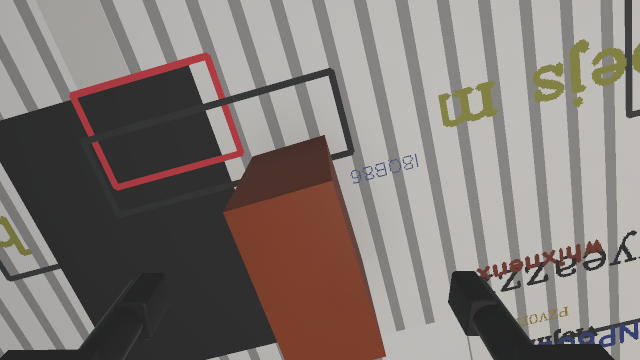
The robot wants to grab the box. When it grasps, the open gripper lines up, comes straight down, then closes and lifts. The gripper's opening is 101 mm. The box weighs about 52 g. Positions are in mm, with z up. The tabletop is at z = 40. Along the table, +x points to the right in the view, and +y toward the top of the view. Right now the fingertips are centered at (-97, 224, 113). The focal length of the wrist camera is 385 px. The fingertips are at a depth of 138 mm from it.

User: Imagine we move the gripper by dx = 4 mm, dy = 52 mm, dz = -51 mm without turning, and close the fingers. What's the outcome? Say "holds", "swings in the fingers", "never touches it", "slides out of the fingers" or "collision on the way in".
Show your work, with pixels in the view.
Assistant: Open fingertips: (201, 118) and (431, 119)
Their height above the table: 22 mm
Way in: clear.
Between the pads: nothing. They close 6 mm to the side of it.
Answer: never touches it

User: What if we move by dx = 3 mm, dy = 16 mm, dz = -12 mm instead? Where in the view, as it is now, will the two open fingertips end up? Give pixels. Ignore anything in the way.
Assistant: (181, 233) and (451, 232)

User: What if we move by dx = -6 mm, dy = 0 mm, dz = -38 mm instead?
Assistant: (184, 238) and (408, 238)

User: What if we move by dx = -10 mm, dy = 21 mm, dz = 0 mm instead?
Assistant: (128, 235) and (425, 234)

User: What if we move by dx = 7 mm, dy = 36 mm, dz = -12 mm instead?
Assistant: (185, 182) and (467, 182)
